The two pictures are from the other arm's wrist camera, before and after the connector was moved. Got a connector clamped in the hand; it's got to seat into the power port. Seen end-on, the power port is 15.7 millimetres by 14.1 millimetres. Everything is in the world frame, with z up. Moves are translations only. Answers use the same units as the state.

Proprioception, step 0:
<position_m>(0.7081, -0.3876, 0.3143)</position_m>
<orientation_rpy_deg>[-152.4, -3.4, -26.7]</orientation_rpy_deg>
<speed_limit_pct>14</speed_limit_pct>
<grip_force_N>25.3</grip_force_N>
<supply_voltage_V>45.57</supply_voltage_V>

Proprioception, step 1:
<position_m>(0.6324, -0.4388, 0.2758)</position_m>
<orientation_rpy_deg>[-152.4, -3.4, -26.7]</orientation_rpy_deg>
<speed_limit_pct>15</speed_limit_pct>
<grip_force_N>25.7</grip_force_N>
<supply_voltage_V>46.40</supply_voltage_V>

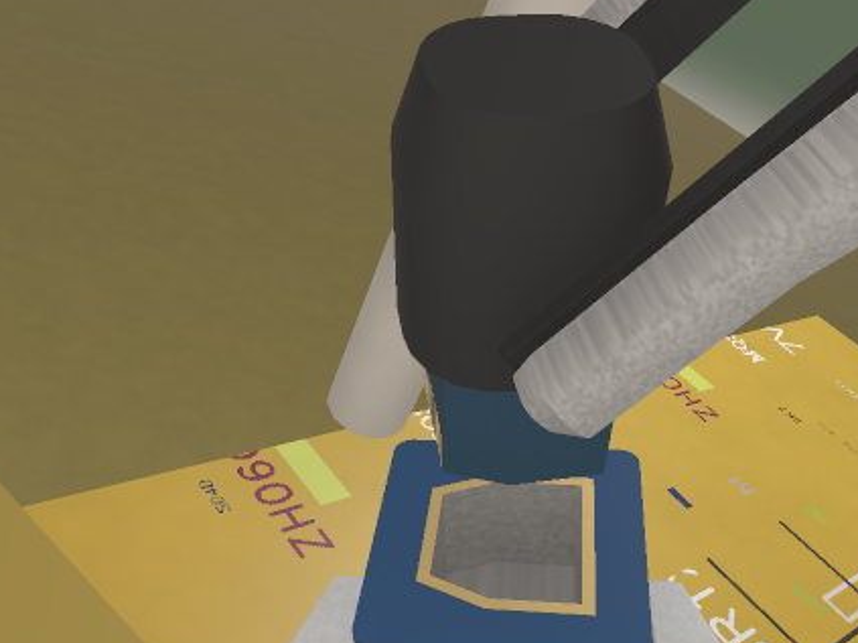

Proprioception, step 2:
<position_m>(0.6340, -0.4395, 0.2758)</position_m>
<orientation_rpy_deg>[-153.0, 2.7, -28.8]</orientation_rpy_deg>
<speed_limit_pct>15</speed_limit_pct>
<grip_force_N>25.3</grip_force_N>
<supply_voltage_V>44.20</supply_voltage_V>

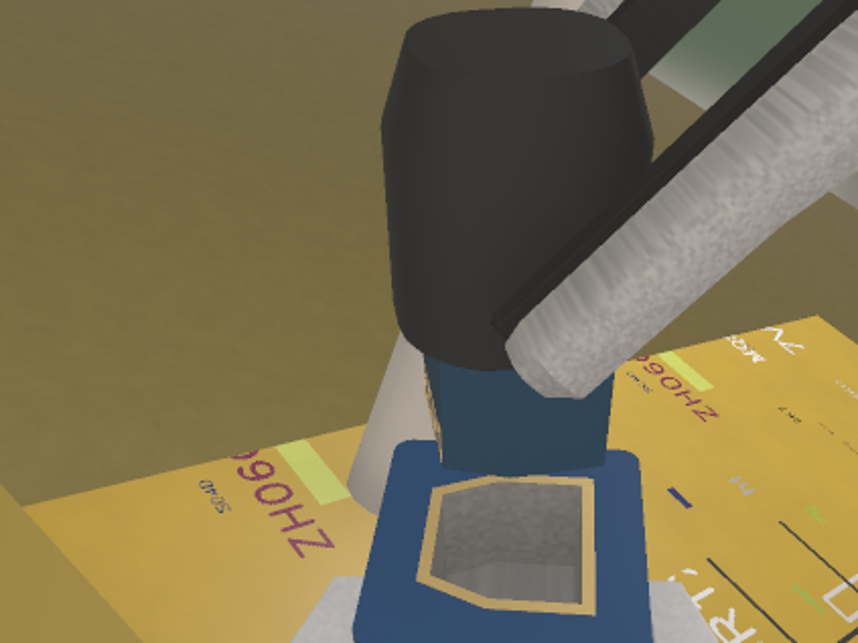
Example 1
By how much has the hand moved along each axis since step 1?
(0.0016, -0.0007, 0.0000)

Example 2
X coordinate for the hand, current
0.6340
